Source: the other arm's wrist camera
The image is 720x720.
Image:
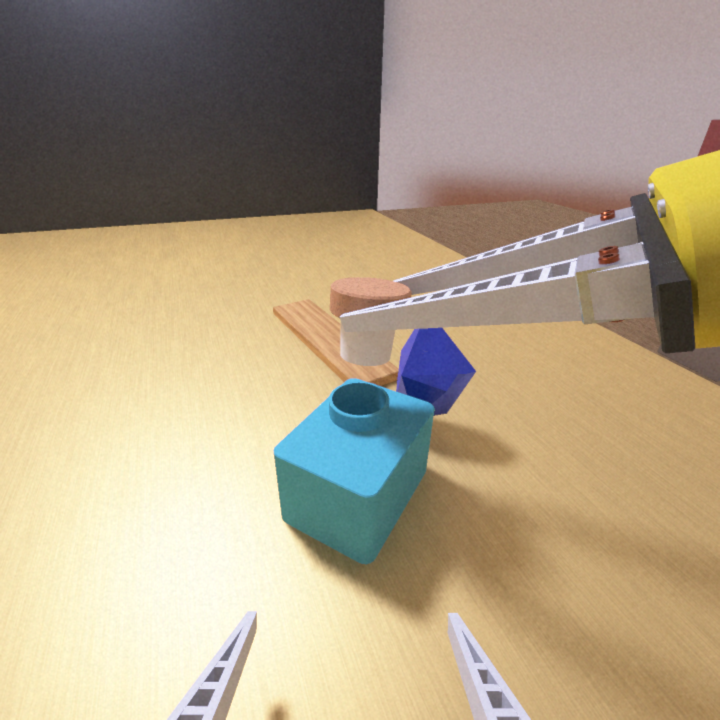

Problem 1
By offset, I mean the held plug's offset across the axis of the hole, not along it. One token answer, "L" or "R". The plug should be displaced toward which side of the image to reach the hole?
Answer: L
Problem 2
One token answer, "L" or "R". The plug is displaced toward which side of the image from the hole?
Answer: R
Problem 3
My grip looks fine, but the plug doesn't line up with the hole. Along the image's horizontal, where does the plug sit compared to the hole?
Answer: To the right of it.
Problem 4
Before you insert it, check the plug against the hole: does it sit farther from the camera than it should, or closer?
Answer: Farther
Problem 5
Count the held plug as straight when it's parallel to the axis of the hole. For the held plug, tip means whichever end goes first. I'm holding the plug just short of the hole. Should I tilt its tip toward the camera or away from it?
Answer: Away from the camera.
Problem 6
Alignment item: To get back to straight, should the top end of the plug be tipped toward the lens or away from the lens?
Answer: The top end should be tipped 7.7° toward the lens.
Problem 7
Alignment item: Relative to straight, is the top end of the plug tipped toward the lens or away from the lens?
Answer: The top end is tipped 7.7° away from the lens.
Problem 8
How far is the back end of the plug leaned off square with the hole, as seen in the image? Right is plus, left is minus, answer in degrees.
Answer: 3.3°
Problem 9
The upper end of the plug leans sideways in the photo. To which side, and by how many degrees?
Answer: Right, 3.3°
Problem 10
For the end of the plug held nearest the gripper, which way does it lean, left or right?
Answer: right
